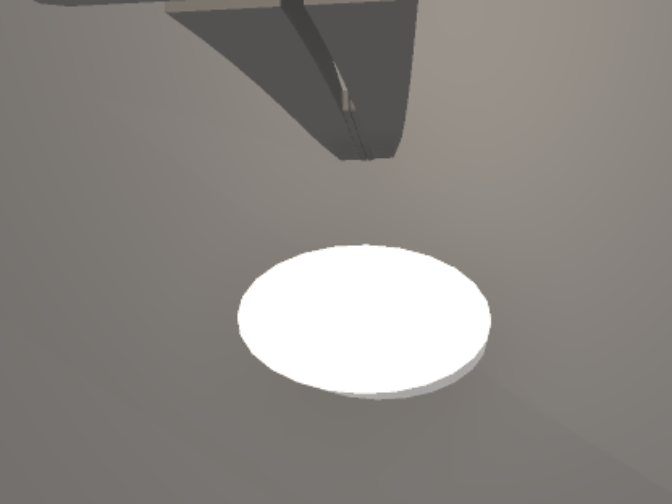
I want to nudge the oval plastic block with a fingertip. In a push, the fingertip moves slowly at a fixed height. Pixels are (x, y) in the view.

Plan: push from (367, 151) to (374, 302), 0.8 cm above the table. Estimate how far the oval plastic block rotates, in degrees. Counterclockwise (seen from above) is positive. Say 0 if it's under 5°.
0
